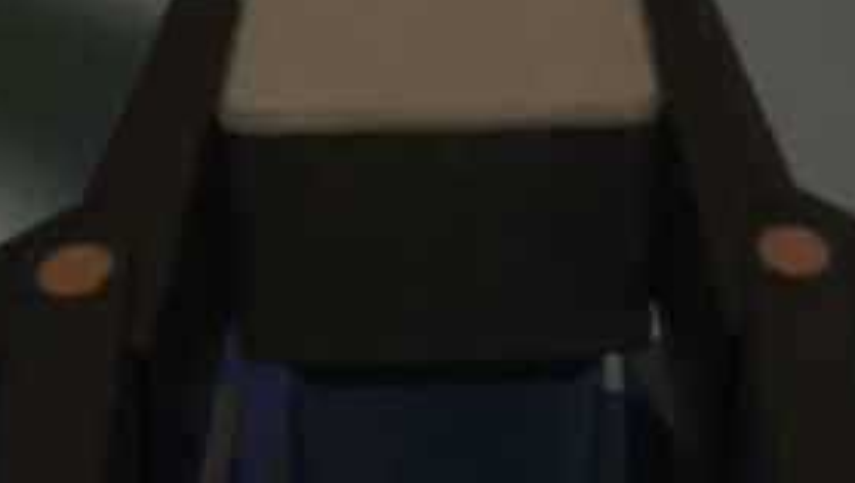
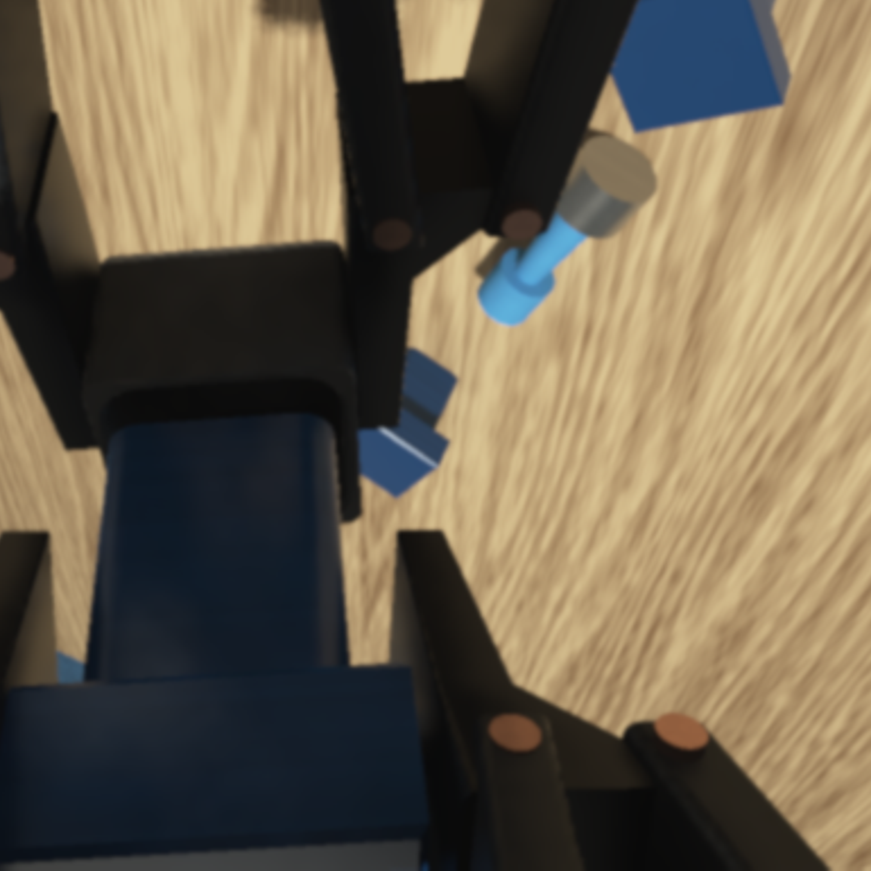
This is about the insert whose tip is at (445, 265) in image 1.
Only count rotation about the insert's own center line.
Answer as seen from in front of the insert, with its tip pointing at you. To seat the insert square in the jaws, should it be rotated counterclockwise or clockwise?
counterclockwise
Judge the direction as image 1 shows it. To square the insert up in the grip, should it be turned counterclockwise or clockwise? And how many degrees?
7° counterclockwise
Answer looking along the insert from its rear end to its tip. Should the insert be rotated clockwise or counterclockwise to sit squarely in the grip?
clockwise
